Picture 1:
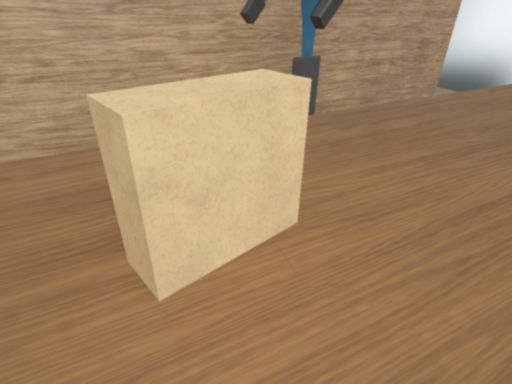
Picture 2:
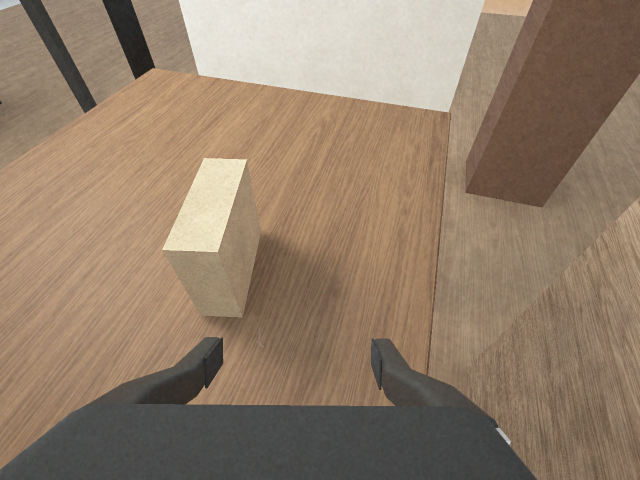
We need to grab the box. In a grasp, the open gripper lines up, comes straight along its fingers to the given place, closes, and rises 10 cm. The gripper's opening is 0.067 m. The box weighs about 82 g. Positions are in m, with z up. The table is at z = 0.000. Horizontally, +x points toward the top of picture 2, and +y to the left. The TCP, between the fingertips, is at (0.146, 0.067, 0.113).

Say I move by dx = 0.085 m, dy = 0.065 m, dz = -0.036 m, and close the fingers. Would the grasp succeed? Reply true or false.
true
